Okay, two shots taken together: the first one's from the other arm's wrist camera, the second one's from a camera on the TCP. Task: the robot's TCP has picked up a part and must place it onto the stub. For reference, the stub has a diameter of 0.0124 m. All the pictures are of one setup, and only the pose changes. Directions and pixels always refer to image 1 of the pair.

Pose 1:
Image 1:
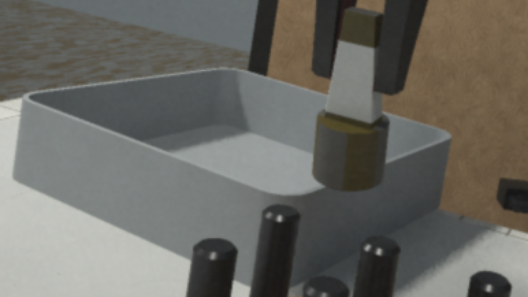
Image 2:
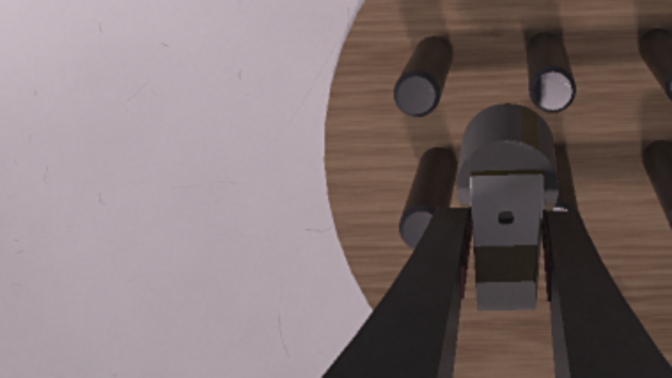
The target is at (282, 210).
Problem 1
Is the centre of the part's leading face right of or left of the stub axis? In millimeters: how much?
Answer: right, 18 mm

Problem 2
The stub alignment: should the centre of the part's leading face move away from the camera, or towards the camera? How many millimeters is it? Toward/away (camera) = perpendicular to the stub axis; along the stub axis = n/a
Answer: away, 17 mm
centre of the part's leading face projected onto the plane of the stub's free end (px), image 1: (337, 238)
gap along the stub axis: 20 mm

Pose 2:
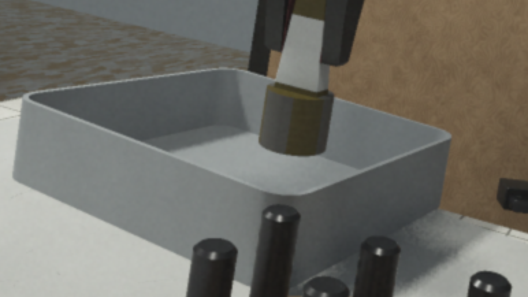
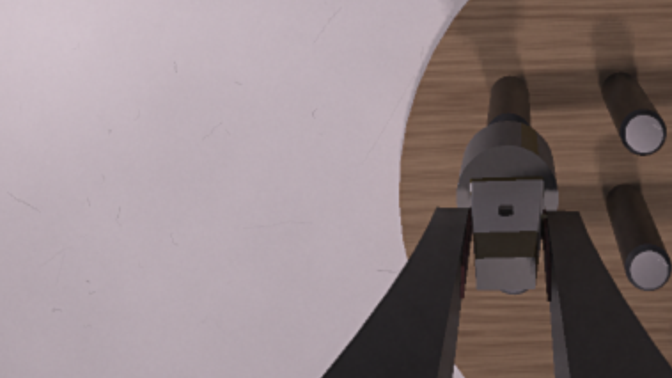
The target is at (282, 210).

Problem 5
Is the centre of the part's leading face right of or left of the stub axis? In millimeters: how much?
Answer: 0 mm

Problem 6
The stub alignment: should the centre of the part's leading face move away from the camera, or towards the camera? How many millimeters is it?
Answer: 0 mm
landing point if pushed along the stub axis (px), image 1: (282, 210)
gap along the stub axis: 21 mm

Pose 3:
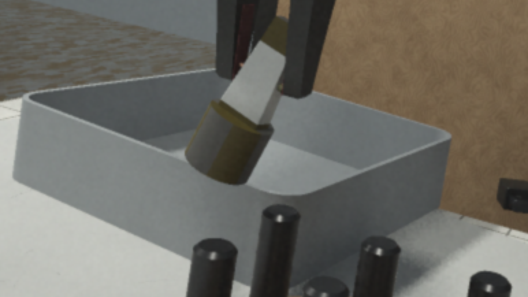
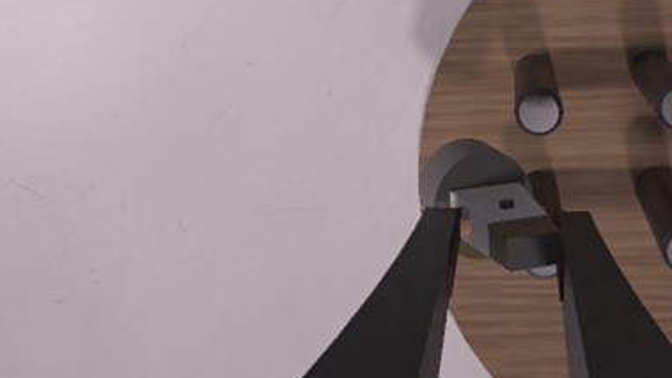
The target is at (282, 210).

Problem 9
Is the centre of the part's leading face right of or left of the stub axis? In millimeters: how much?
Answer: left, 22 mm

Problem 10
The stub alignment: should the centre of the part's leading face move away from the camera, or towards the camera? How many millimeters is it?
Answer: away, 2 mm
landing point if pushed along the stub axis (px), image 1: (210, 205)
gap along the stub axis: 13 mm

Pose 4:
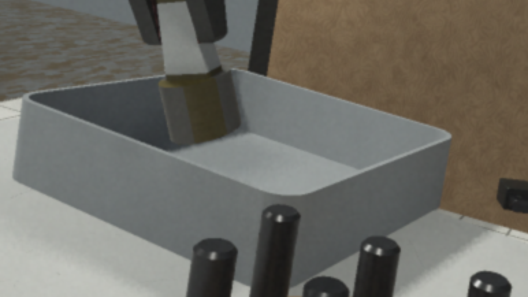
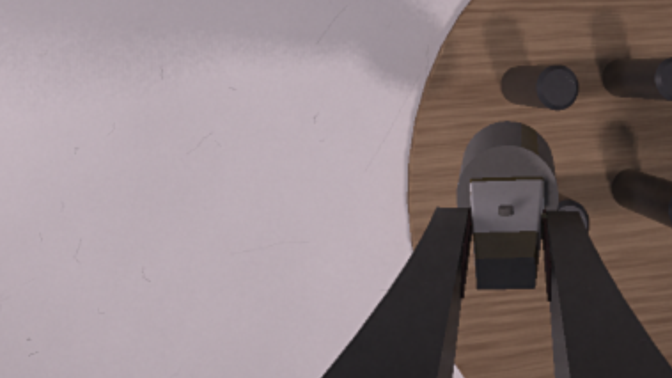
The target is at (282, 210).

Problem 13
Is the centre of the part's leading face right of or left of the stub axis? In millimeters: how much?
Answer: left, 27 mm

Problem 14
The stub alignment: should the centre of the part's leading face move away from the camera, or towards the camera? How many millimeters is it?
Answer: away, 3 mm
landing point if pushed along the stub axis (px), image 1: (195, 205)
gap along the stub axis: 24 mm

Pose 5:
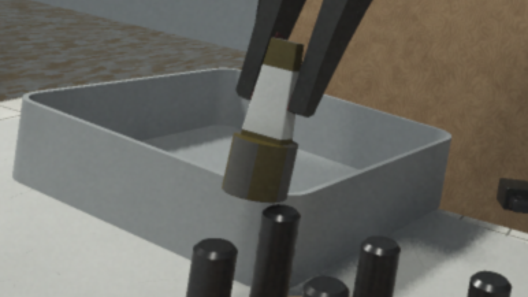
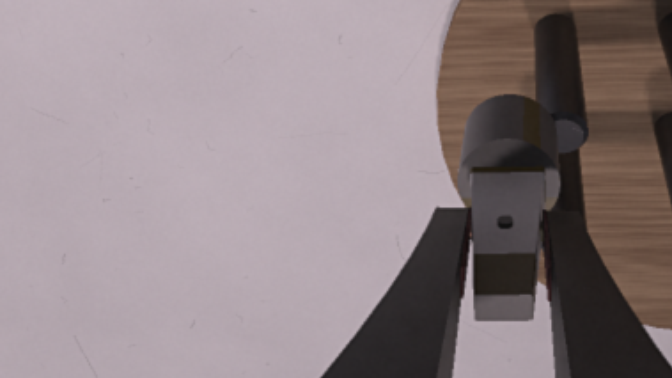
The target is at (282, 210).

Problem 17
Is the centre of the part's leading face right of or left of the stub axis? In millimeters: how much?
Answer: left, 10 mm

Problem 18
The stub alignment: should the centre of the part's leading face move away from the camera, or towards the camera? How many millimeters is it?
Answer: towards, 8 mm
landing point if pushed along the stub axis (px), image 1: (253, 197)
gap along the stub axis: 2 mm

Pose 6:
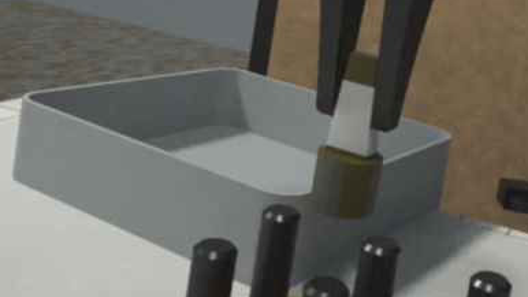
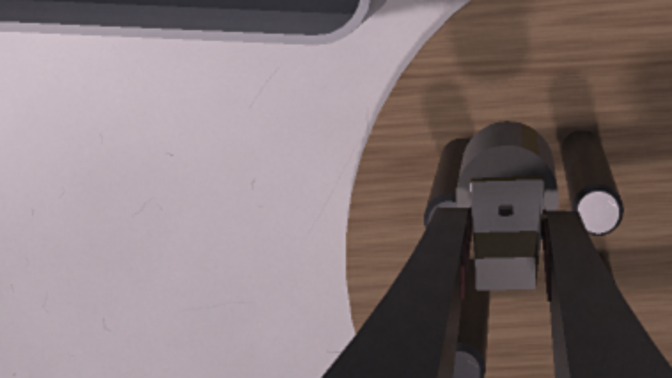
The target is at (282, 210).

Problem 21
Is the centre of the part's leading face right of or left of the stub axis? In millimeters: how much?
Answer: right, 19 mm

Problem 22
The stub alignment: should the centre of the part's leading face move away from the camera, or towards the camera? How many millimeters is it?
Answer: towards, 5 mm
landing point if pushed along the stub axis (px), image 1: (341, 212)
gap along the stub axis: 2 mm
